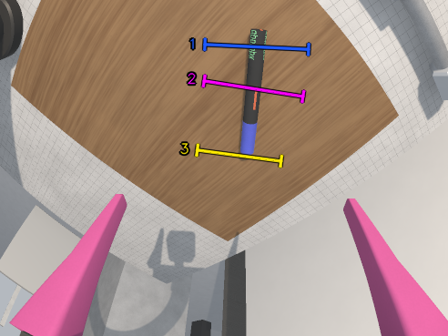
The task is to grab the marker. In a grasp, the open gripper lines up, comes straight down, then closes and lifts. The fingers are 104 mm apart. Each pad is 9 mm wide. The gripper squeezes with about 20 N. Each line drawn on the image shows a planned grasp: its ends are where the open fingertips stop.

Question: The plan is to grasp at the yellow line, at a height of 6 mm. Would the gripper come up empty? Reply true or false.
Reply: true
